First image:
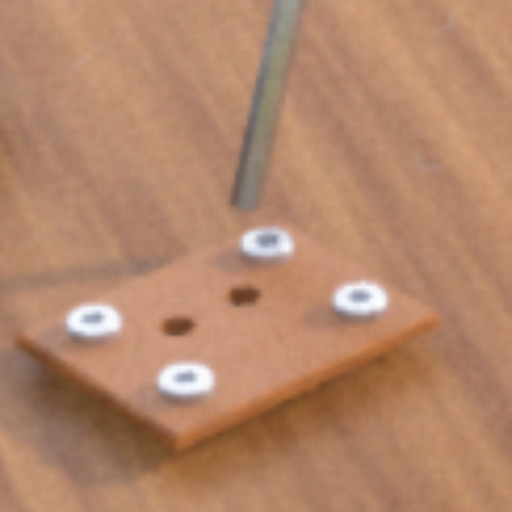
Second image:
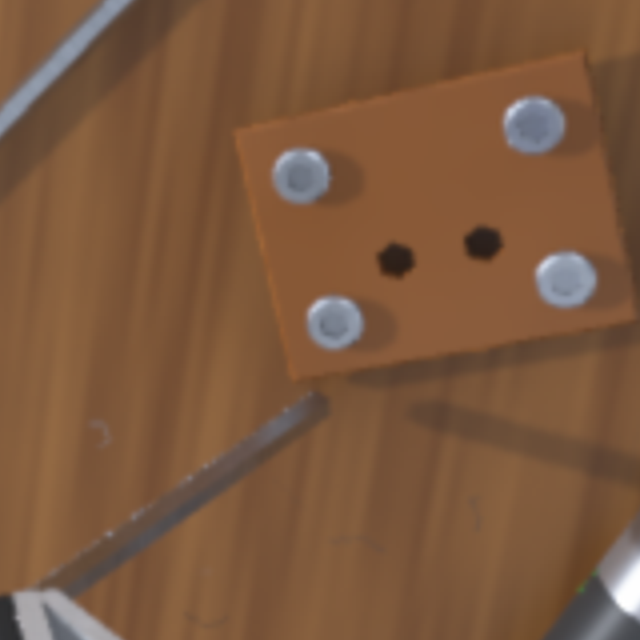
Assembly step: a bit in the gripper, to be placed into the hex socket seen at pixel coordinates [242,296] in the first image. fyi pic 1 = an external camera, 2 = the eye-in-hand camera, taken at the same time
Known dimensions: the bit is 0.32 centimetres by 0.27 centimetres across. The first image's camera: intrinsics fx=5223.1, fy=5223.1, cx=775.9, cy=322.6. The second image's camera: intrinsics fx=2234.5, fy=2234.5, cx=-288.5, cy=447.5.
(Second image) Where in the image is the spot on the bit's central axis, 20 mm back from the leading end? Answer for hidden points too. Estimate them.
[214, 478]
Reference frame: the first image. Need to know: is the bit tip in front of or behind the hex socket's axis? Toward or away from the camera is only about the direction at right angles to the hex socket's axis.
behind
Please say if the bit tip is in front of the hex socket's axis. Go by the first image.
no
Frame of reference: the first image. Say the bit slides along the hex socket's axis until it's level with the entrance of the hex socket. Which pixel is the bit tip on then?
[245, 212]
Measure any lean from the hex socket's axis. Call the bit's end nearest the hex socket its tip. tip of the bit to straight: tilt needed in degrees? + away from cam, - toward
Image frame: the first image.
+13°
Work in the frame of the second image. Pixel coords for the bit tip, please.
[318, 405]
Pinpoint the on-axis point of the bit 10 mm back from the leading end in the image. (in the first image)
[265, 113]
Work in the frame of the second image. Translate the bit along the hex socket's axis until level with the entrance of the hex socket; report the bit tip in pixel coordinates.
[319, 403]
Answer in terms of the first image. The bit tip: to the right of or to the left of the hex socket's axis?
right
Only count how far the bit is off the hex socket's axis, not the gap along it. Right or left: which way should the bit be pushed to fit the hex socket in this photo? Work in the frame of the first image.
It should be pushed to the left.
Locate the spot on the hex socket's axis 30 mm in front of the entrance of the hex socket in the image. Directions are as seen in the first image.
[222, 26]
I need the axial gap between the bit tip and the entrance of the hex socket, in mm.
1
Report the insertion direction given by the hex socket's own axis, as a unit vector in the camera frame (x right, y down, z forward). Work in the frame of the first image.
[0.01, 0.85, 0.53]
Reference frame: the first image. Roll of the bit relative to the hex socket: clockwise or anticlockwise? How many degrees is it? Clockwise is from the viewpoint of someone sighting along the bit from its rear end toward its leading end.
Hard to tell from this view: probably between 31 deg clockwise and 2 deg clockwise. I'd look again from closer, or from another side.
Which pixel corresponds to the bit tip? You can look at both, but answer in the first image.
[244, 207]
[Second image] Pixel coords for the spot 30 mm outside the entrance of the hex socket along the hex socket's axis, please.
[355, 343]
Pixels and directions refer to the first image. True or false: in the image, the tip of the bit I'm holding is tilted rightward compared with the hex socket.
False
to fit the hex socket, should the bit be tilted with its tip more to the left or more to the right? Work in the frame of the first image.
right
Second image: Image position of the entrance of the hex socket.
[396, 261]
